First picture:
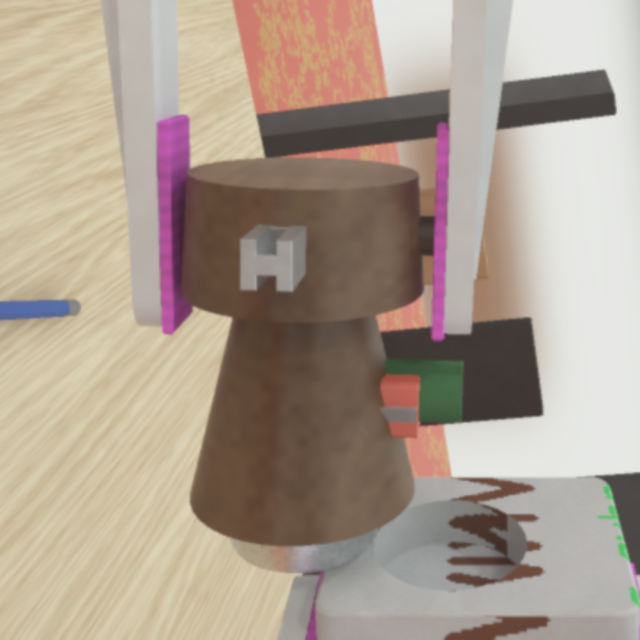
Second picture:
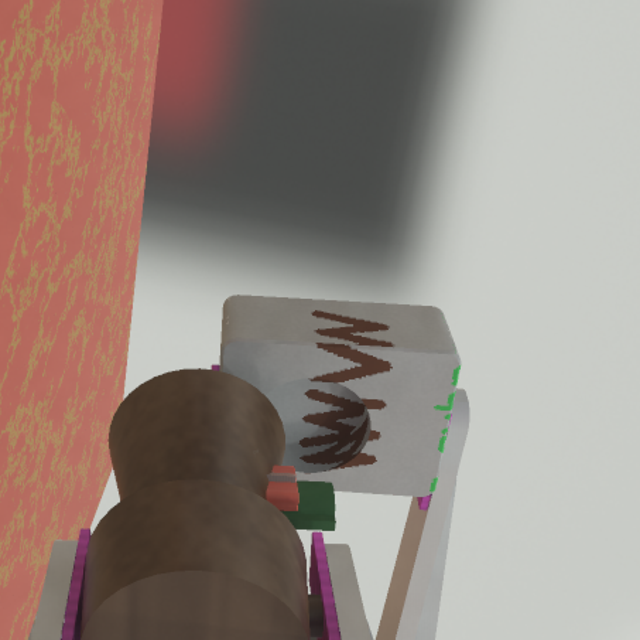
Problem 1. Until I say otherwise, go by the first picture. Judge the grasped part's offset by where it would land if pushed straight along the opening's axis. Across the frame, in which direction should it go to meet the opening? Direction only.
right
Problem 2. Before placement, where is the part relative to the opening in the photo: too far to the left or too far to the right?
It's too far to the left.
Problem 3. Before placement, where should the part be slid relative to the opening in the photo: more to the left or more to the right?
It should be slid more to the right.
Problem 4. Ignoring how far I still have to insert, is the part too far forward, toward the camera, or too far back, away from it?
It's too far back.
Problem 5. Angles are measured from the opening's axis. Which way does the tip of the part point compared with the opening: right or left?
Left
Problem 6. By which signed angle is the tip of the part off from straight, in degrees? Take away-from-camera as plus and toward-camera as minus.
-3°
